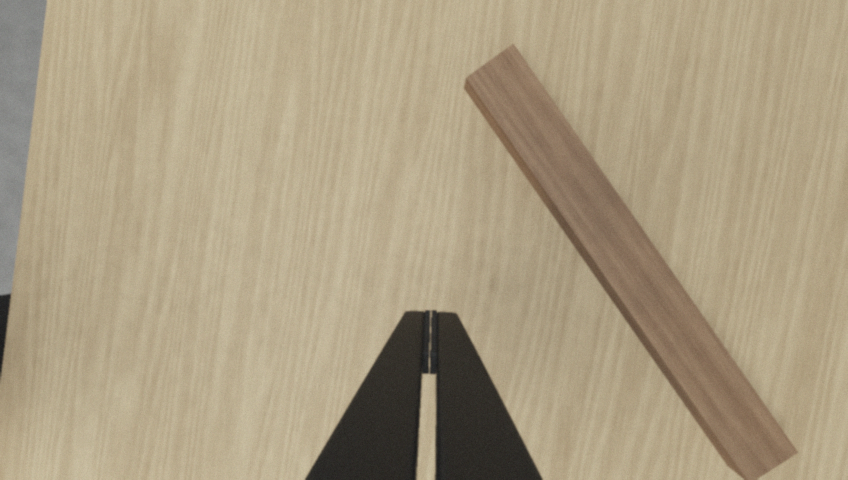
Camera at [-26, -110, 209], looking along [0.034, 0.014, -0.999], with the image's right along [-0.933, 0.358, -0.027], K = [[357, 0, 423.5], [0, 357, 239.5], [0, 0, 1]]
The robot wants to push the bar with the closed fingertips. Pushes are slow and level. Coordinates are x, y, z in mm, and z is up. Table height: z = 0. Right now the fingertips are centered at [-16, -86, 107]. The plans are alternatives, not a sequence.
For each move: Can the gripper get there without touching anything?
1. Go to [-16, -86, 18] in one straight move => Yes
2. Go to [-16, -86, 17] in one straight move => Yes
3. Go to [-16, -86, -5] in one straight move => No
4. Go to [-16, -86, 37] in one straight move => Yes
